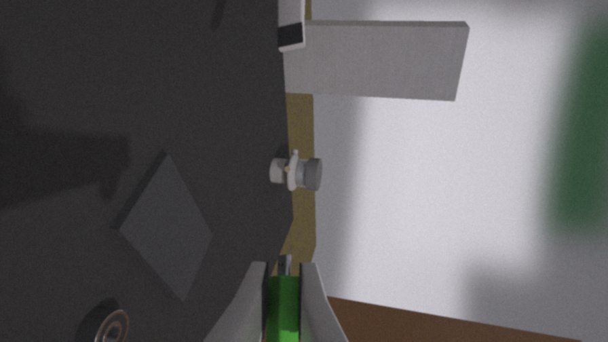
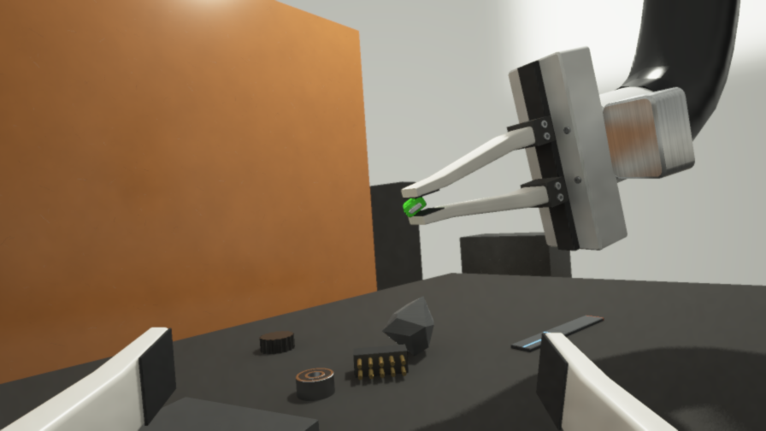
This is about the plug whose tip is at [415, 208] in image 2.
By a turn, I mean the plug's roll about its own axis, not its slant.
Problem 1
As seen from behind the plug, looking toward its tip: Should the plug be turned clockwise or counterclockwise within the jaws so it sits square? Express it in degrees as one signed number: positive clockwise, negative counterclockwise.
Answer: -23
